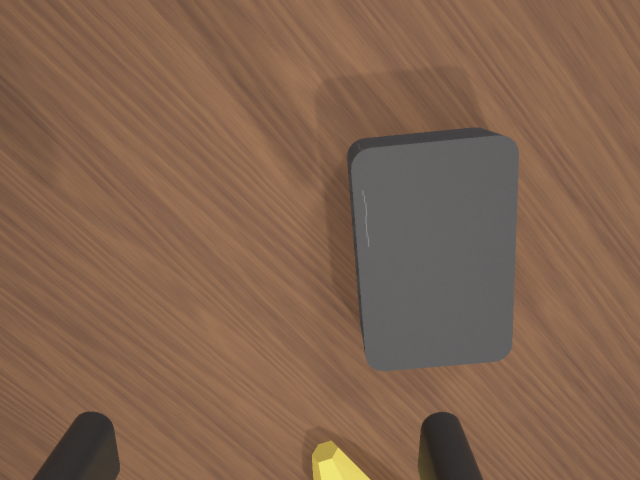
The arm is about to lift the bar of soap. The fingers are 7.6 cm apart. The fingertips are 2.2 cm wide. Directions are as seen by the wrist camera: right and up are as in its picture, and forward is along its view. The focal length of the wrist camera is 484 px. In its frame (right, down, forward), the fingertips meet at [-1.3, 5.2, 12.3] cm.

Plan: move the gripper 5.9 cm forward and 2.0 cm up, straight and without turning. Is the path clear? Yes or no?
No

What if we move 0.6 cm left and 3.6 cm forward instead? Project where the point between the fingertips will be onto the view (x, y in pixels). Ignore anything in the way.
[262, 396]

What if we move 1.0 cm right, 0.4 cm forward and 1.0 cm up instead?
[307, 398]

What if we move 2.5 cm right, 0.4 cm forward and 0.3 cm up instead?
[363, 423]

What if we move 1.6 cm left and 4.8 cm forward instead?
[239, 386]
